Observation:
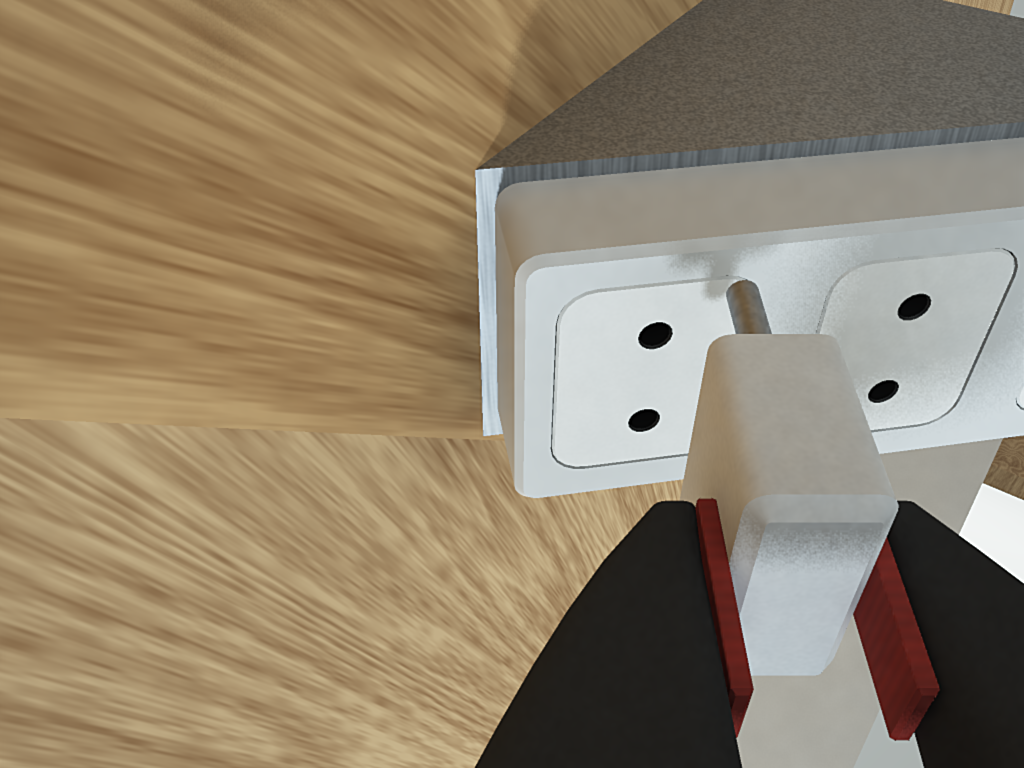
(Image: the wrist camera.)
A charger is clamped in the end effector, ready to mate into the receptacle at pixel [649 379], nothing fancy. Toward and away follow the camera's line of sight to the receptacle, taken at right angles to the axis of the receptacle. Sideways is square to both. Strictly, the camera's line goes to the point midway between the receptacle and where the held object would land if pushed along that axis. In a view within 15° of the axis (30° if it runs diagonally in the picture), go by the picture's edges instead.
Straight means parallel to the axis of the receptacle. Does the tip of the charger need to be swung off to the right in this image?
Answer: No.
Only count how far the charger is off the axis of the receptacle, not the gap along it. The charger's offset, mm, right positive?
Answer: 13.4 mm
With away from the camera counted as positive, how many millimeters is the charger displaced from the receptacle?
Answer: -13.6 mm
